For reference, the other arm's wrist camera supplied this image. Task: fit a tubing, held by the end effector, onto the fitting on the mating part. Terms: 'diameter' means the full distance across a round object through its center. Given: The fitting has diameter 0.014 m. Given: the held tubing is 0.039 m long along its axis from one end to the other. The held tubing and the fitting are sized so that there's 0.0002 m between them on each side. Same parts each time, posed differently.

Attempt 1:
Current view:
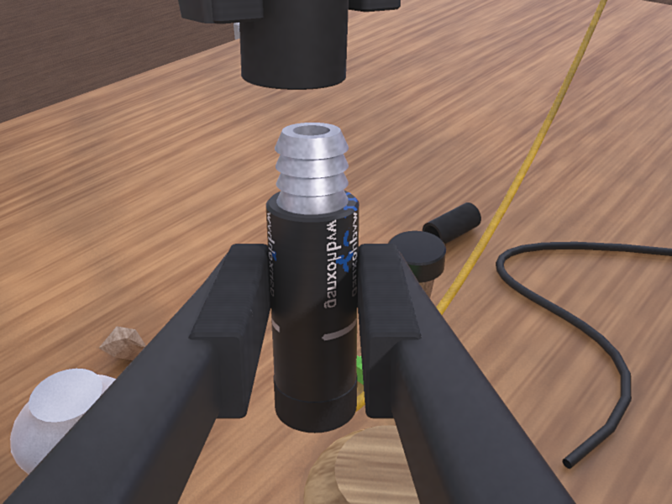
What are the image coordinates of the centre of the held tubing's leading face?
(293, 77)
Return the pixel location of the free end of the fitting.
(311, 130)
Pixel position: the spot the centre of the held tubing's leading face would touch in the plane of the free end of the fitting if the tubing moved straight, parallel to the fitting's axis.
(295, 132)
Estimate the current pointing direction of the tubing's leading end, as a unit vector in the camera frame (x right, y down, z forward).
[-0.03, 0.89, 0.46]

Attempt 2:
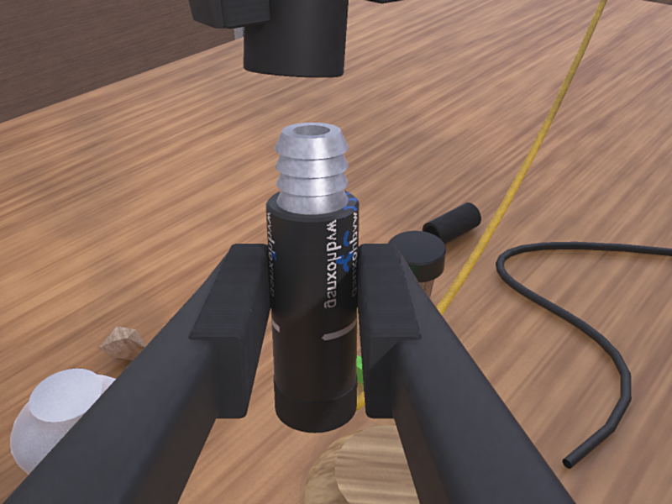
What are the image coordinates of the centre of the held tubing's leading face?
(293, 72)
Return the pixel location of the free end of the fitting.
(311, 130)
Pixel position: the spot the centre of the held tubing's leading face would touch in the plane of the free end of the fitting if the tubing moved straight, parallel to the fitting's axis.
(295, 124)
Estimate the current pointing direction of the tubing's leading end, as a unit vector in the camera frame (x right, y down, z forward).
[-0.07, 0.94, 0.34]

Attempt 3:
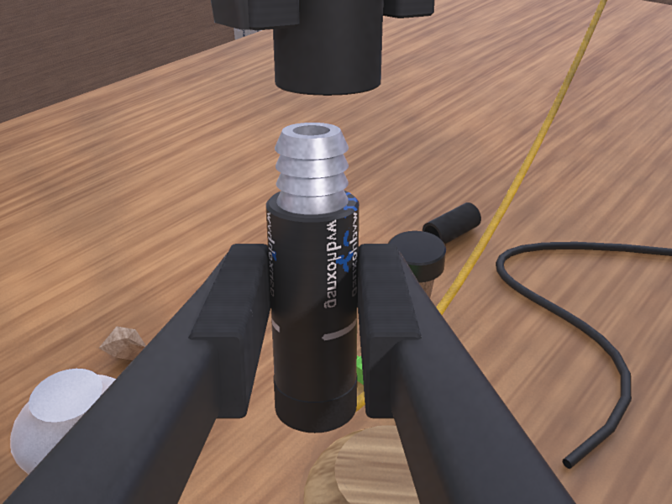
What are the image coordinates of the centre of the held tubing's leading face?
(327, 83)
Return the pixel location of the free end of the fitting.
(311, 130)
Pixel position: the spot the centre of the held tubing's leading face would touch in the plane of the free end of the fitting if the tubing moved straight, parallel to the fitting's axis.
(328, 136)
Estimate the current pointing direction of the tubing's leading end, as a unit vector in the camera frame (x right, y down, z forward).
[0.00, 0.90, 0.44]

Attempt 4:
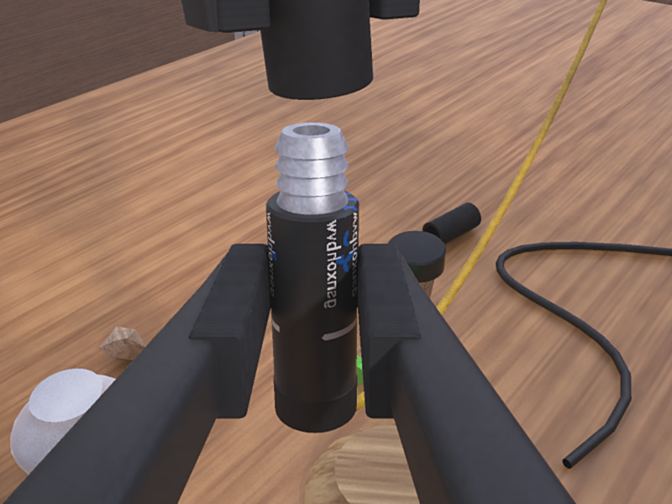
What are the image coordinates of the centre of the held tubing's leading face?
(320, 83)
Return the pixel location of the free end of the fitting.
(311, 130)
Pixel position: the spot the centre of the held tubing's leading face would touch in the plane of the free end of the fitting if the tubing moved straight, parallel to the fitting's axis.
(321, 134)
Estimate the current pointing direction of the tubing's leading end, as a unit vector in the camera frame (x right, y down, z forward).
[0.09, 0.86, 0.51]

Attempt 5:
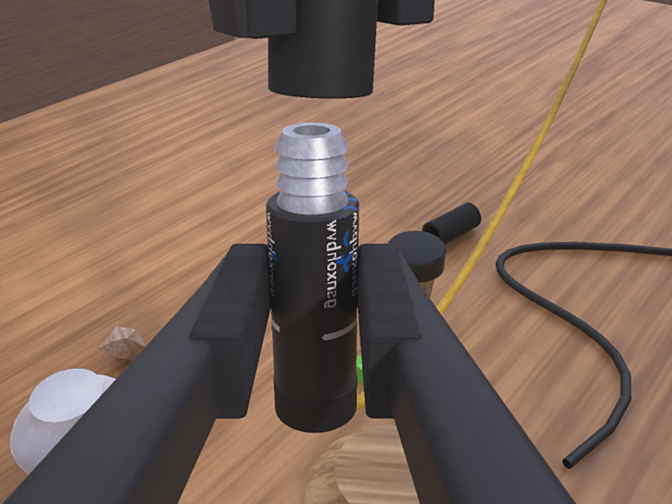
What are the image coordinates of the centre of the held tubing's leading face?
(320, 91)
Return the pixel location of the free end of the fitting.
(311, 130)
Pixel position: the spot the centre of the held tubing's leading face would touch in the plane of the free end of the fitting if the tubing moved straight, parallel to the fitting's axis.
(321, 135)
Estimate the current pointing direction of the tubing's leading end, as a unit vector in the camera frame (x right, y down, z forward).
[-0.04, 0.93, 0.36]

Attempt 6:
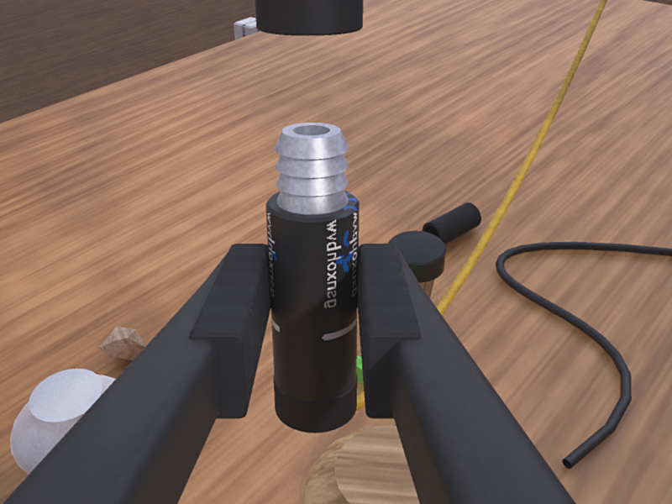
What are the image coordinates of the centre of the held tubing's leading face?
(309, 28)
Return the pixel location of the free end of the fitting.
(311, 130)
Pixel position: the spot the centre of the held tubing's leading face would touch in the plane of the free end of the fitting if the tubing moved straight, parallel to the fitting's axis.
(311, 130)
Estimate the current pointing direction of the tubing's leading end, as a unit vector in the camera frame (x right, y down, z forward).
[0.00, 0.90, 0.44]

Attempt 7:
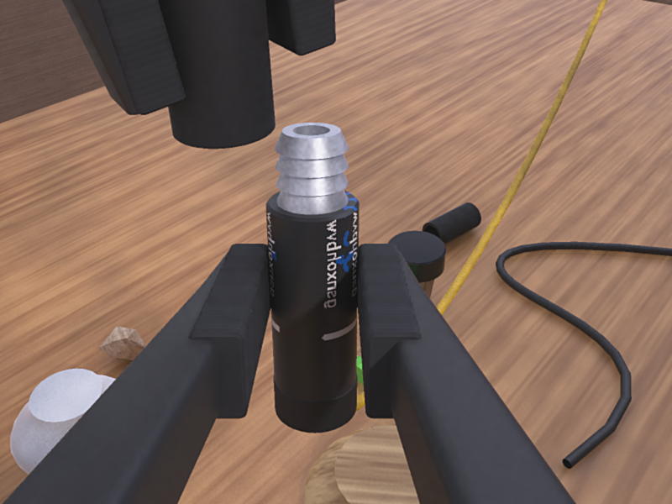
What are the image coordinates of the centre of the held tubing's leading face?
(224, 129)
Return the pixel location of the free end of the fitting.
(311, 130)
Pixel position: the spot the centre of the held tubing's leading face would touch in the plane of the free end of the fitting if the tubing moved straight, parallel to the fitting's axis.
(225, 135)
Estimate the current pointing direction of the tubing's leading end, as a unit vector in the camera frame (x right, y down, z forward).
[0.03, 0.85, 0.53]

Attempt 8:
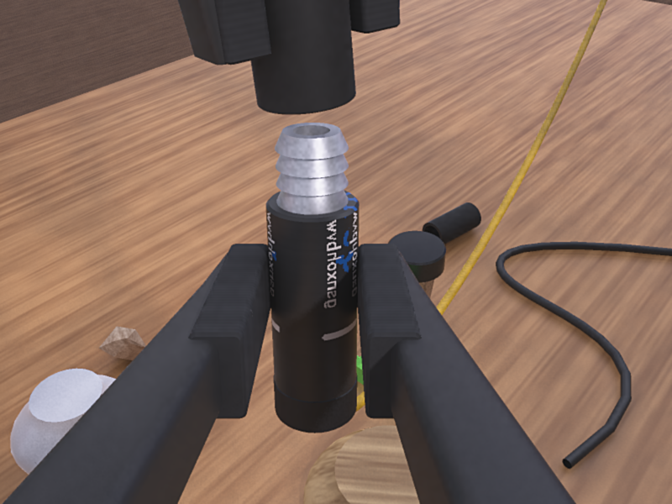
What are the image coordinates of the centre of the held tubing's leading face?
(306, 99)
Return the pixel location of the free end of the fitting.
(311, 130)
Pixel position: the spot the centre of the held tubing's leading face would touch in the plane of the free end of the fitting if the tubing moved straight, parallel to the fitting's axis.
(307, 126)
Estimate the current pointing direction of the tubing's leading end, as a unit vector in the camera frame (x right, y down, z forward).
[0.09, 0.87, 0.48]
